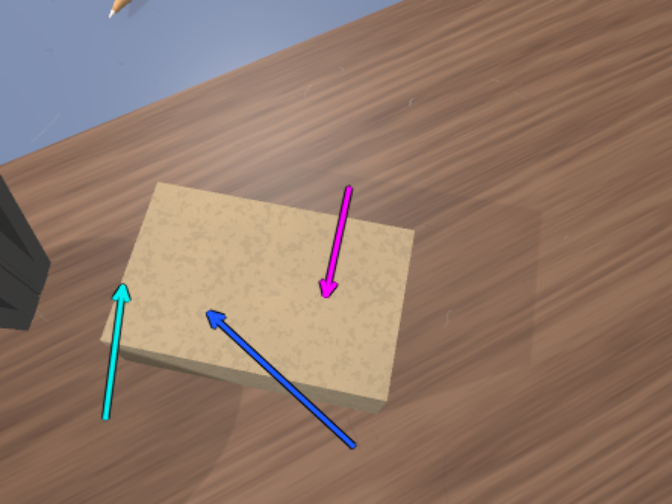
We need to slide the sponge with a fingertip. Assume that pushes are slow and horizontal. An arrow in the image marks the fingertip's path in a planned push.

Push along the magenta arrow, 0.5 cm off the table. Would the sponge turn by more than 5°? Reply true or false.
true

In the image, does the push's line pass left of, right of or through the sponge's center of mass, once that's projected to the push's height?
Right of it

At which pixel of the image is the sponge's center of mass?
[266, 297]

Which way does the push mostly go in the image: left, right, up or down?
down

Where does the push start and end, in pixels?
From [349, 188] to [325, 294]
